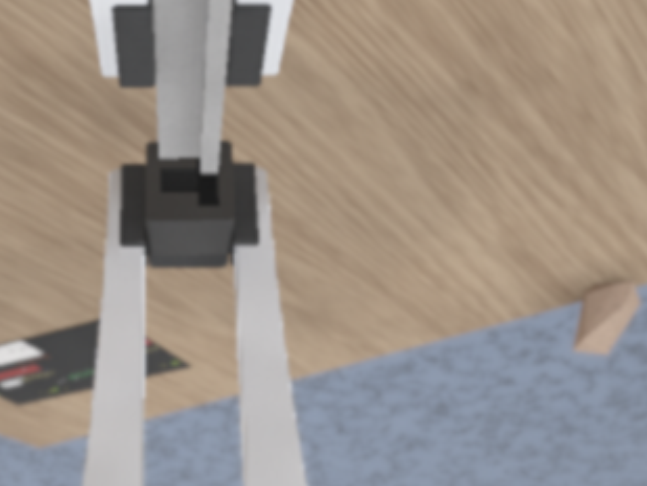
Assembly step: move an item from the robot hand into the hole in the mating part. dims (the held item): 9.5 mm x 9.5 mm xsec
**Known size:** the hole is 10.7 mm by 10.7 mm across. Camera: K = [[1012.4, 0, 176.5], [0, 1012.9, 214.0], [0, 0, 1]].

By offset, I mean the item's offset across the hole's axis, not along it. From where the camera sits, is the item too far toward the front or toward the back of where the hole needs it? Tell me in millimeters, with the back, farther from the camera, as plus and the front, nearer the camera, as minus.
-2.4 mm
